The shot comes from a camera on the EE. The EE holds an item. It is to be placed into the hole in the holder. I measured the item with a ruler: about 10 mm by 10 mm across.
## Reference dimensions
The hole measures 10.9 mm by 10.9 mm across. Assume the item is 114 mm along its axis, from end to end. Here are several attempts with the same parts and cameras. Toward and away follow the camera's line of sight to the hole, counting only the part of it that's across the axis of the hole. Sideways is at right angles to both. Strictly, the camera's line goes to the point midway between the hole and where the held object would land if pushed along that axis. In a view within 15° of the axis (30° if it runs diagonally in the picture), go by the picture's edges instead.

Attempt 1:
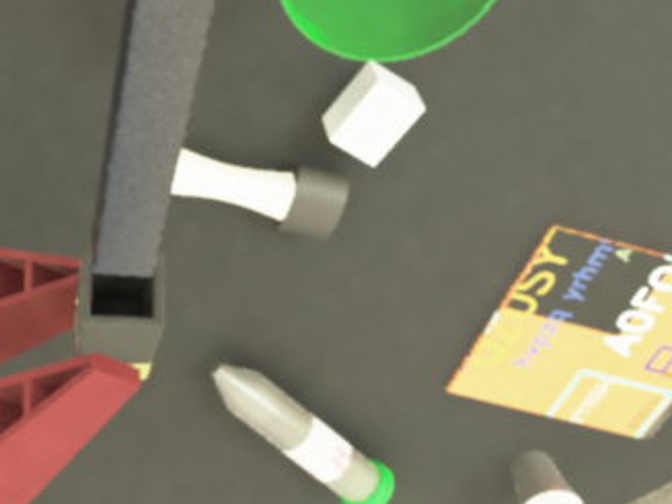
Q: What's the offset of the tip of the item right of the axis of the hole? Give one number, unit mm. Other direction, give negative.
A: -1.3
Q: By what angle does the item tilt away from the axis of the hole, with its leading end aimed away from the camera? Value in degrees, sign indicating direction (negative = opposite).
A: -17
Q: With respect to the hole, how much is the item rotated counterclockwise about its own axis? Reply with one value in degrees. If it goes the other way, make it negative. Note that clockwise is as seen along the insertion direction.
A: +1
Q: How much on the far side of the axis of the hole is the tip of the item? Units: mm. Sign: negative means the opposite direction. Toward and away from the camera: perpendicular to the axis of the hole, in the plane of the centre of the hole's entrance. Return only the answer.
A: +1.6
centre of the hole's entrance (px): (122, 286)
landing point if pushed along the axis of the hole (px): (117, 276)

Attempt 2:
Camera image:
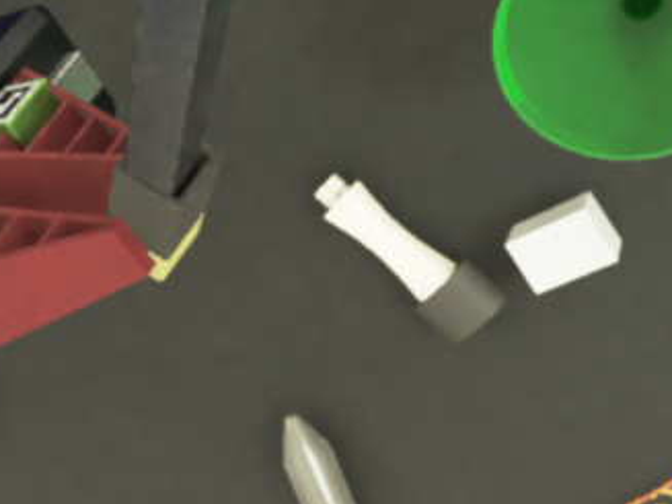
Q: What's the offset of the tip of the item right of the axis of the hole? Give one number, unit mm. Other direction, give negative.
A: -1.2
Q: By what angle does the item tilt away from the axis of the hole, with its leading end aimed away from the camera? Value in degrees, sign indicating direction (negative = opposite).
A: -1
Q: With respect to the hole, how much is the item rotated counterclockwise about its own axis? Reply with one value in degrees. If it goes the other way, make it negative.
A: +2
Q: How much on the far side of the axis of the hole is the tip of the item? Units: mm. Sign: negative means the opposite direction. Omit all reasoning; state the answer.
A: -2.4
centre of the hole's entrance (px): (168, 160)
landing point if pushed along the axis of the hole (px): (159, 170)

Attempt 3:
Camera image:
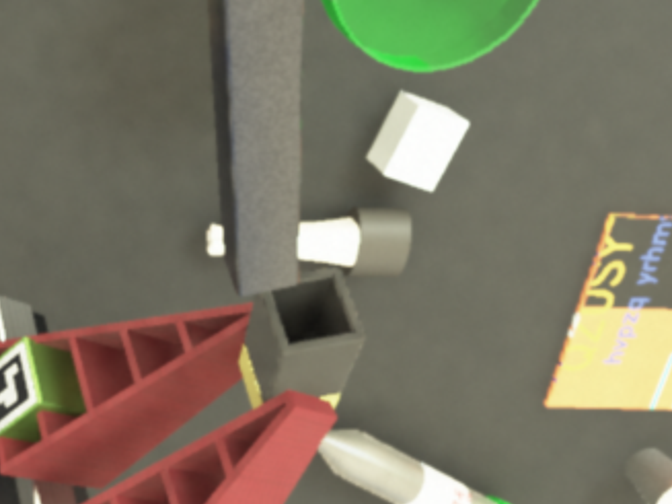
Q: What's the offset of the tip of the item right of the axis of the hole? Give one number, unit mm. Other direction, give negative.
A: -9.6
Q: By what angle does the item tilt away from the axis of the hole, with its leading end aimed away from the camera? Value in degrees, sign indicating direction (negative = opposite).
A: -8
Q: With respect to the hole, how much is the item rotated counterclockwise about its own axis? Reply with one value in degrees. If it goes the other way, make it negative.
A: 0
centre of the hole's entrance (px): (310, 308)
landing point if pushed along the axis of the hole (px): (253, 295)

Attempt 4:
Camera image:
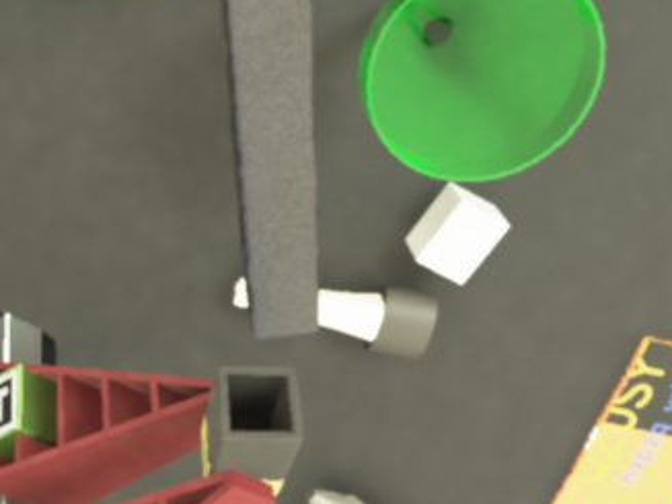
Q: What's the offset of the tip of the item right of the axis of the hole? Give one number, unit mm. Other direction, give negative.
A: -1.1
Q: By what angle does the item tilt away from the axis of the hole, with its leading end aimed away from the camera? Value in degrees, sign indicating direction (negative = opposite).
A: -14
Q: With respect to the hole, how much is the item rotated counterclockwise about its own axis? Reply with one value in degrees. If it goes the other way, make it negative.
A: +3
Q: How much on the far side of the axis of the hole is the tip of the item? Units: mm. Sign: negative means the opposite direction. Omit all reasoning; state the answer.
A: +1.3
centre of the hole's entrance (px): (259, 401)
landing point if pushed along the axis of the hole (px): (255, 393)

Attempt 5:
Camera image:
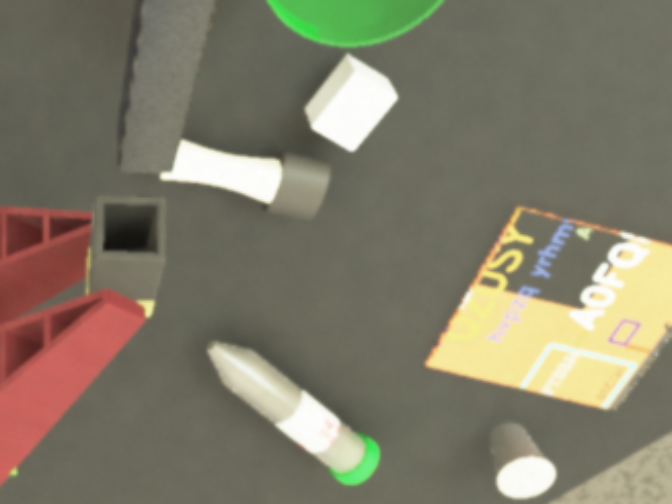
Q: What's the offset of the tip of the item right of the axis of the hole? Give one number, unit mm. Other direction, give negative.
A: 0.0
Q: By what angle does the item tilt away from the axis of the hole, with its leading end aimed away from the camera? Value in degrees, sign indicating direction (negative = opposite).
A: 0
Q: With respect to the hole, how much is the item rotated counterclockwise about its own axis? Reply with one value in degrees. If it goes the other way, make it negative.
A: 0
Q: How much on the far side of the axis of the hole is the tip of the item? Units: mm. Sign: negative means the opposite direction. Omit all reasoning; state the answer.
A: 0.0
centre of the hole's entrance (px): (130, 226)
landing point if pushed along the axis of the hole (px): (130, 226)

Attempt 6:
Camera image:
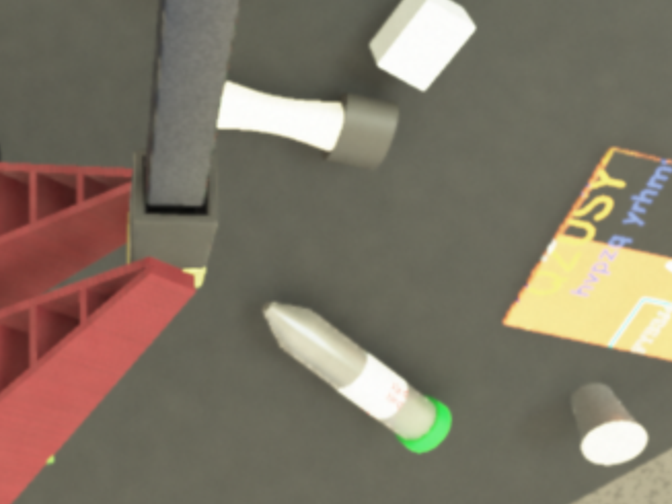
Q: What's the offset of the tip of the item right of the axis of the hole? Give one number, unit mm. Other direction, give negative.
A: -0.4
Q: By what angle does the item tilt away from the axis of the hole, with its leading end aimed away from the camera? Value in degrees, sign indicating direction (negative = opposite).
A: -7
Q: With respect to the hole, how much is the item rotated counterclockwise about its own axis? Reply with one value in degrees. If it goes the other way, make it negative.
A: 0
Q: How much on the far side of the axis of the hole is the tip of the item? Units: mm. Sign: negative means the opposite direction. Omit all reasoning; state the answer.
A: 0.0
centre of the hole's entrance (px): (175, 185)
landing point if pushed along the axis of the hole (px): (173, 184)

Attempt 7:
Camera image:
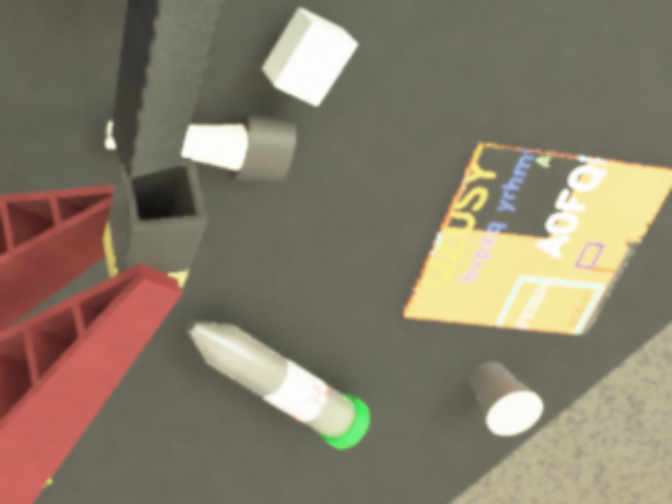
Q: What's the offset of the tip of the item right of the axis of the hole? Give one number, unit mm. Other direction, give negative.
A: -5.1
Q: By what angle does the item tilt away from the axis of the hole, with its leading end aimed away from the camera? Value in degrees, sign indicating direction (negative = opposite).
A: +2
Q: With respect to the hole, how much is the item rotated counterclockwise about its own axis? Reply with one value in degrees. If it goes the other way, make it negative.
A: +11
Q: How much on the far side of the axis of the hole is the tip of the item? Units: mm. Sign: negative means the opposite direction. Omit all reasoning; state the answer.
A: +0.3
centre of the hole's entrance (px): (163, 191)
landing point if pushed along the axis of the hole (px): (136, 183)

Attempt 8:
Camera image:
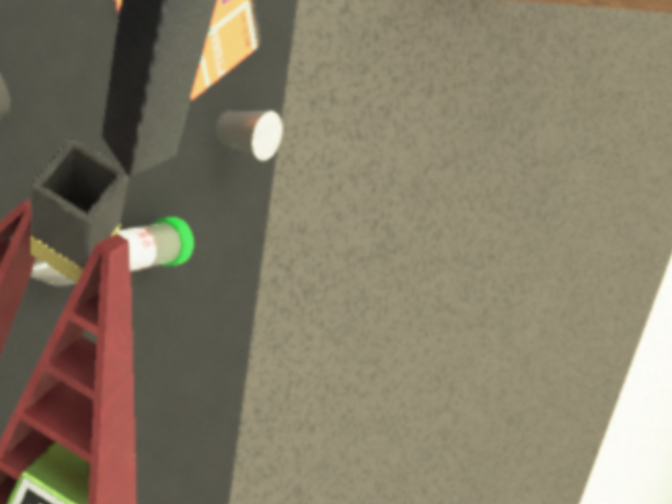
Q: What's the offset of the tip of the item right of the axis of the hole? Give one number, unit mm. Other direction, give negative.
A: +9.9
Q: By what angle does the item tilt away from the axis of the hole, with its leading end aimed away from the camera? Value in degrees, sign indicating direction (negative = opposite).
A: 0
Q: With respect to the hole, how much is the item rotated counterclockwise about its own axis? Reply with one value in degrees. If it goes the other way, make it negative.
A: -26
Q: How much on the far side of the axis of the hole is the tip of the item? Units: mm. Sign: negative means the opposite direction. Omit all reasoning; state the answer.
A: -4.2
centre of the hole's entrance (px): (80, 178)
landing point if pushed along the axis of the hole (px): (127, 204)
